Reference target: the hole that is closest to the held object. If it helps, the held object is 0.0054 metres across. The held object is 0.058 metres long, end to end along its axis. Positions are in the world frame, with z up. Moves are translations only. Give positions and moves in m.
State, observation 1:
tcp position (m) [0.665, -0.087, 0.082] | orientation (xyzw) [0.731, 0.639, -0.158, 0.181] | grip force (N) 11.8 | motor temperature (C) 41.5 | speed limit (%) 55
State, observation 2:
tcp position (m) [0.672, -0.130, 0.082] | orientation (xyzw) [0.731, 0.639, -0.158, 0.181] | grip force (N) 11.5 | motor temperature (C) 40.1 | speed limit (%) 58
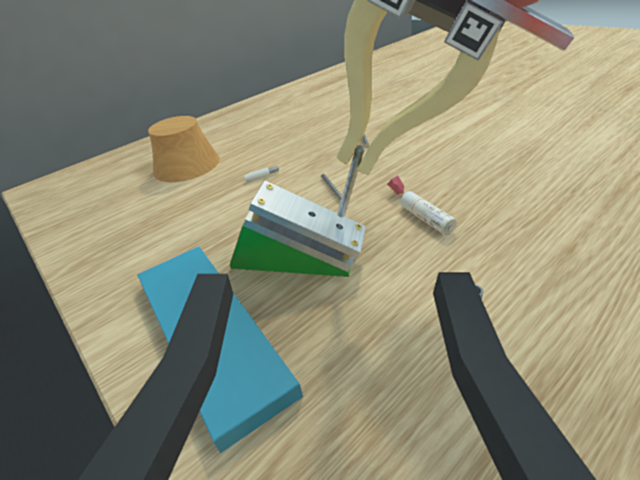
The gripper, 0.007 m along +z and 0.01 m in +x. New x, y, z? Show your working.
Now at [0.672, -0.130, 0.082]
Move by [0.010, 0.000, 0.007]
x: 0.672 + 0.010 = 0.682
y: -0.130 + 0.000 = -0.130
z: 0.082 + 0.007 = 0.089
=> [0.682, -0.130, 0.089]

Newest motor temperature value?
40.1 C

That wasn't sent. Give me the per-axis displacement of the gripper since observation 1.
[0.007, -0.043, 0.000]
